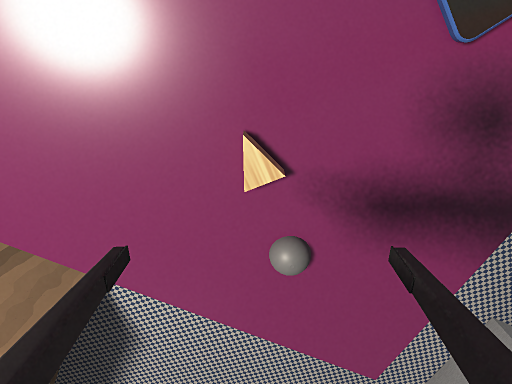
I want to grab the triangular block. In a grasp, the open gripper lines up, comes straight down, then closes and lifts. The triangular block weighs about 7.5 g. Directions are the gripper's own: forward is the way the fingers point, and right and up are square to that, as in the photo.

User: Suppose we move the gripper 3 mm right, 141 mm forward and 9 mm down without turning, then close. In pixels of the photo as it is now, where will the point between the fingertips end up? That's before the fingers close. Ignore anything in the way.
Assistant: [262, 162]

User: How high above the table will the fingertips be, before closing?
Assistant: 6 mm

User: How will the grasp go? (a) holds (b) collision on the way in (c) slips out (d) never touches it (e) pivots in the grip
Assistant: a
